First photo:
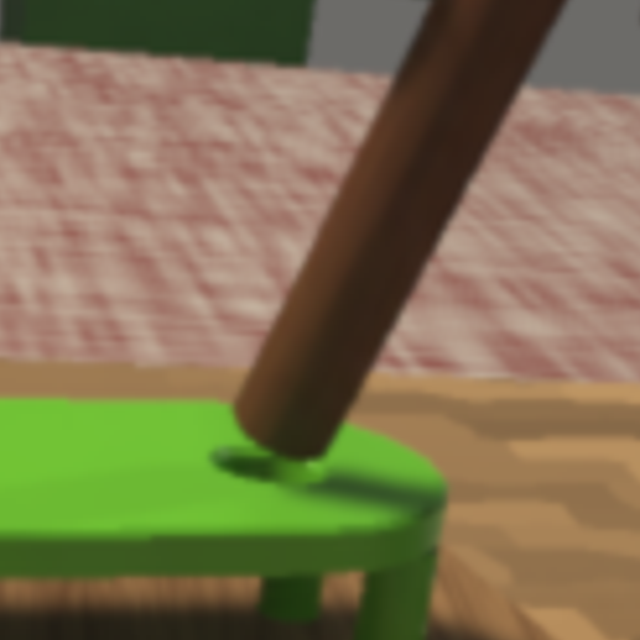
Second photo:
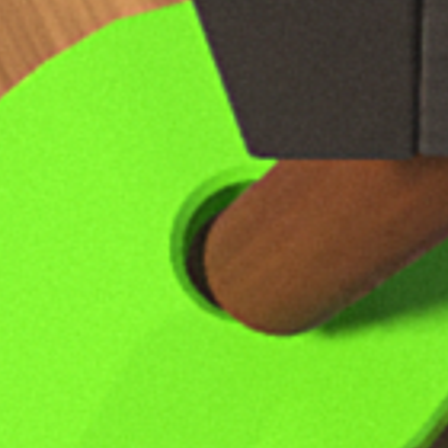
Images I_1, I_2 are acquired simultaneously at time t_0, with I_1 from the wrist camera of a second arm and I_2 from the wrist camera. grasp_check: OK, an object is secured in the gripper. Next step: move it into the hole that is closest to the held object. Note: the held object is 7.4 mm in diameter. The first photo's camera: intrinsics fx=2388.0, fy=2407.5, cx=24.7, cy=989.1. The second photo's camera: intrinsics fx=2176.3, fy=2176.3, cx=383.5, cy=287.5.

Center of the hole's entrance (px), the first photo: [269, 464]
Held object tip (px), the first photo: [278, 432]
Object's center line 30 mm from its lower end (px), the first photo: [486, 25]
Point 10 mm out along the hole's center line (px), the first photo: [290, 320]
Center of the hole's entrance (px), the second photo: [255, 243]
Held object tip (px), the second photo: [275, 266]
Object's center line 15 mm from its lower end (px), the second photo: [381, 179]
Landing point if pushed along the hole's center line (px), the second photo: [278, 287]
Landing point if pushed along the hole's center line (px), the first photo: [272, 476]

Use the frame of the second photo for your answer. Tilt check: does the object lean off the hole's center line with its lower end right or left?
Left

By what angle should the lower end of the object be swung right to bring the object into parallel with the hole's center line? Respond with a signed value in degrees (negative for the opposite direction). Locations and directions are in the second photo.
+19

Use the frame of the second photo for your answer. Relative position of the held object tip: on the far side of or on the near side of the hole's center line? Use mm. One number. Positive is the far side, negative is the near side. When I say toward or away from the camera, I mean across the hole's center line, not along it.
-2.5

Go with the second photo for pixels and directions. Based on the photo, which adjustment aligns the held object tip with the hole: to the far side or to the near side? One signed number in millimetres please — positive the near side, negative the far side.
-2.5

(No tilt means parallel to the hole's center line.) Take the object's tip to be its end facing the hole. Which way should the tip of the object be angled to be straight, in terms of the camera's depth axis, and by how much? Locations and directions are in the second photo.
Toward the camera, 9°

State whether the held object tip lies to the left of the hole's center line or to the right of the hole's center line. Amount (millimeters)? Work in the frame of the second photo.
Right, 0.8 mm

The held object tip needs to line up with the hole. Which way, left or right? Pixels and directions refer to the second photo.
Left

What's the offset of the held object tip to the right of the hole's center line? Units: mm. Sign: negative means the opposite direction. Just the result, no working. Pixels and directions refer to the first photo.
+0.3
